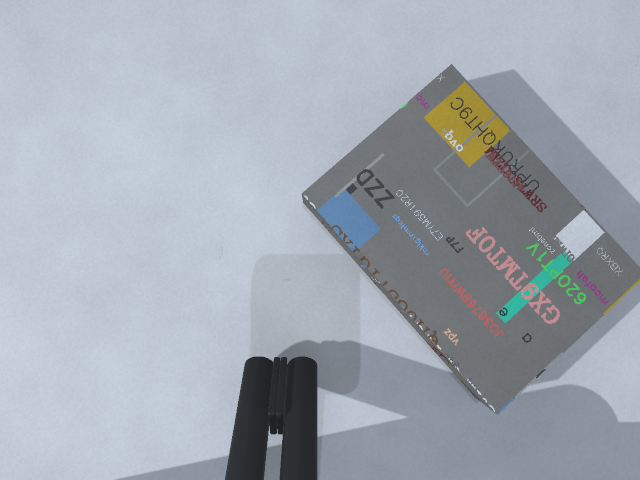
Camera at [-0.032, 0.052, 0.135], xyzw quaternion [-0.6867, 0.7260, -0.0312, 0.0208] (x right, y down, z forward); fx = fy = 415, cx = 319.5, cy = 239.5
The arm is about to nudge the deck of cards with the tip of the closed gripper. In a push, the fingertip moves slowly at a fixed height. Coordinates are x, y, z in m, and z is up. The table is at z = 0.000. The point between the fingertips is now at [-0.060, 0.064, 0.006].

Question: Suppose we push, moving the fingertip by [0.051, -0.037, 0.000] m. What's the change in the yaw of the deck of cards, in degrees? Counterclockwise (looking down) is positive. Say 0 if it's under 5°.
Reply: -29

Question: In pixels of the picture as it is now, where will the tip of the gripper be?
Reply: [389, 195]

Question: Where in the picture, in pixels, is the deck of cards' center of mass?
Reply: [463, 236]
